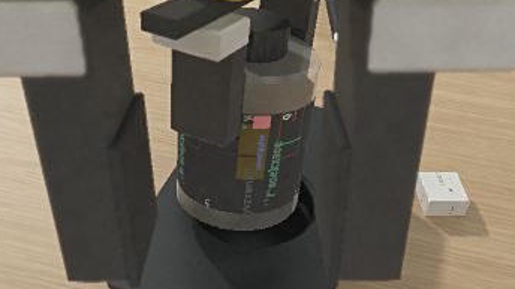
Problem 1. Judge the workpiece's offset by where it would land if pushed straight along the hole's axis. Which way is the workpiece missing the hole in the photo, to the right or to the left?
It's missing it to the left.
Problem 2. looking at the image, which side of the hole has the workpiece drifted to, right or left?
left
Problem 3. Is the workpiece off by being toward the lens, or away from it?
Toward the lens, 5.1 mm.
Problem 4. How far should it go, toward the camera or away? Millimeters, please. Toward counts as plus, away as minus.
-5.1 mm
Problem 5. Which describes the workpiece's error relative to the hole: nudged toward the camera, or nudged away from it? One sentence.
It's nudged toward the camera.
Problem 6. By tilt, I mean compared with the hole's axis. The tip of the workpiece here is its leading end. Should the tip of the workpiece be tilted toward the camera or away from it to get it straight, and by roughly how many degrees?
Away from the camera, 9°
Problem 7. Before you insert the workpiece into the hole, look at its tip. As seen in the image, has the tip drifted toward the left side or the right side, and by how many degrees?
The left side, 3 degrees
